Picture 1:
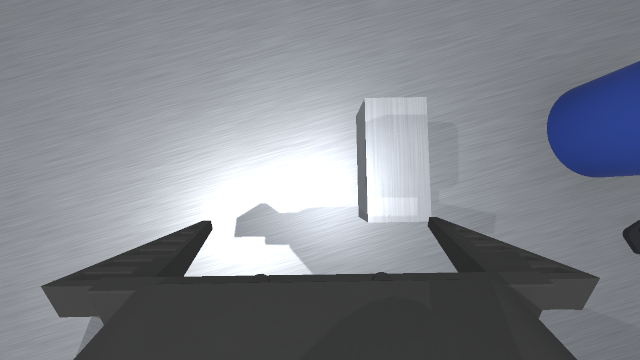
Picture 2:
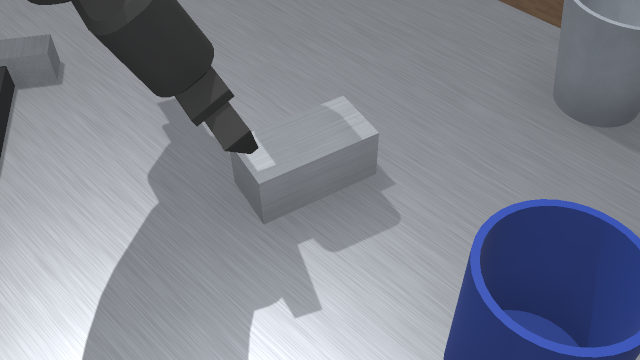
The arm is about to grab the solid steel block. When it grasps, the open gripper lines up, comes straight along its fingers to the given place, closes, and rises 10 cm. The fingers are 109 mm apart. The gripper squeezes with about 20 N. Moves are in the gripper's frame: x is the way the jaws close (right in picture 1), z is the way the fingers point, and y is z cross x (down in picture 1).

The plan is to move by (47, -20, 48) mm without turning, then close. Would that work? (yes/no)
yes
